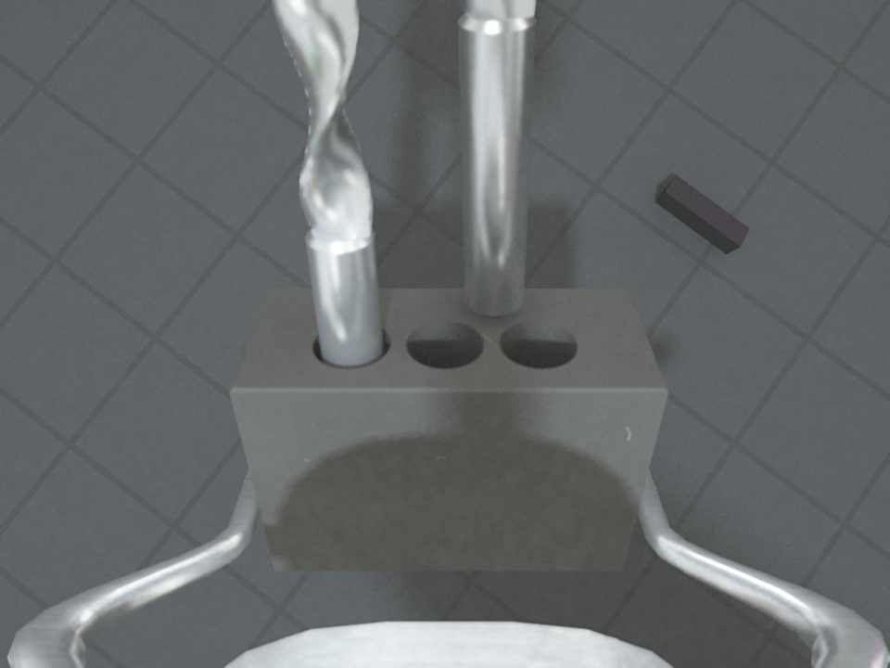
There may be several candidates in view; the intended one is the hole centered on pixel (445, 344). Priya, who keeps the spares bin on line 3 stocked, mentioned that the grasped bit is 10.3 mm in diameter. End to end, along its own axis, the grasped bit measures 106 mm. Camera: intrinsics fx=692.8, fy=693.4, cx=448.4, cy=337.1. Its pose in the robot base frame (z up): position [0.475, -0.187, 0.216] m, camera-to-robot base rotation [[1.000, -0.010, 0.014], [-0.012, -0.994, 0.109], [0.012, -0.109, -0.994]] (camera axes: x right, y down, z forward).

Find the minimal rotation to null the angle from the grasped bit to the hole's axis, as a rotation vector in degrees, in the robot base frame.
[-3, 1, -2]
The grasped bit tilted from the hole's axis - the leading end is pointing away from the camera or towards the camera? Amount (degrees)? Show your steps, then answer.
If it were straight, the grasped bit would be seen about 56° from end-on
It's seen about 53° from end-on
Its rear end leans 56 - 53 = 3° towards the camera, so its leading end points away from the camera
Answer: 3 degrees away
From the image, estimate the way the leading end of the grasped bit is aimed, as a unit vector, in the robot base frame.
[0.04, -0.69, -0.72]
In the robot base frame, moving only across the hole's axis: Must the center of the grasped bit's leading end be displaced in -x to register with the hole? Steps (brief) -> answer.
Move right ≈ -8.2 mm, along [1.00, -0.04, 0.04]
Move away from the camera ≈ -10.2 mm, along [0.06, 0.69, -0.73]
x: -8.2 × 1.0 + -10.2 × 0.06 = -8.8 mm
Answer: Yes
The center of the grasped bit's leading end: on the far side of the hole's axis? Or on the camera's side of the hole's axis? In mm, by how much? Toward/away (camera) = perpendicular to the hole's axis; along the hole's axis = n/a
10.2 mm to the far side
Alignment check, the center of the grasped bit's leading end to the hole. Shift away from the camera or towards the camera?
Towards
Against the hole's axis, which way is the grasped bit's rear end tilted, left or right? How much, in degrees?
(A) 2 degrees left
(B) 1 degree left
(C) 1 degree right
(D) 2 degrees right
A
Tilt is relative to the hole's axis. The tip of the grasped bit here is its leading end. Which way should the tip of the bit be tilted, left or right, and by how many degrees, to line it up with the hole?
Left, 2 degrees
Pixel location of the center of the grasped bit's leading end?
[494, 302]
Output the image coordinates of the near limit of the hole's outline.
[443, 369]
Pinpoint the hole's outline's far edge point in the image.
[446, 321]
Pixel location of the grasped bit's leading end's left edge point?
[470, 302]
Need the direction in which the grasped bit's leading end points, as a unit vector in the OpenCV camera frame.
[0.04, 0.76, 0.65]
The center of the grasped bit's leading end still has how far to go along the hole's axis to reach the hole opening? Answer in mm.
1.5 mm
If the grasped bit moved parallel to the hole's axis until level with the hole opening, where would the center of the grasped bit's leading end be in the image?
[493, 309]
